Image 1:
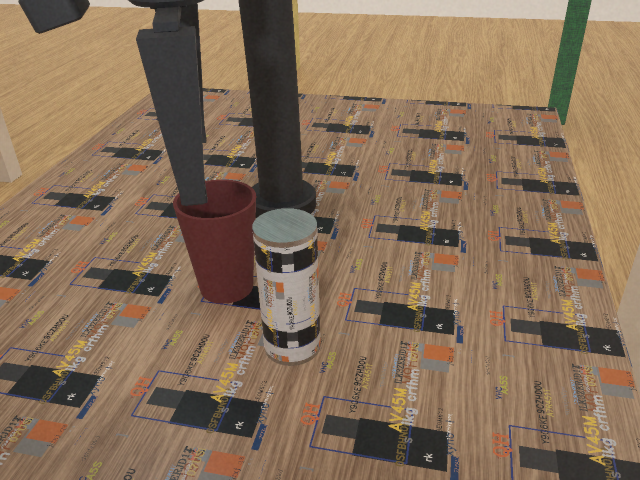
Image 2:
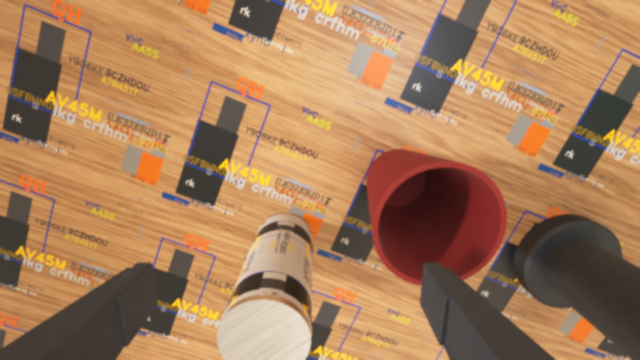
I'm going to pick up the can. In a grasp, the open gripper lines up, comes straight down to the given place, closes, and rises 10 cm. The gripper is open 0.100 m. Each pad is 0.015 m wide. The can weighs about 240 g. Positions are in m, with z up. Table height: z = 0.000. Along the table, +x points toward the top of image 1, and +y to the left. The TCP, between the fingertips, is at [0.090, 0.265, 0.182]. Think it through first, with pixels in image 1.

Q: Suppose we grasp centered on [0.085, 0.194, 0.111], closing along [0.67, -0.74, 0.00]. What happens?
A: Open fingertips: [241, 270] and [332, 224]
Their height above the table: 0.111 m
Way in: clear.
The fingers overlap it by 0.023 m from their tips.
Width at the pads: 0.052 m
Once gripped, the pads press on it head-on.
Weight: about 240 g
Center of mass: [288, 289], 0.001 m horizontally from the middle of where it's gripped
The pads can hold that.
Answer: It's held firmly, and lifts cleanly.
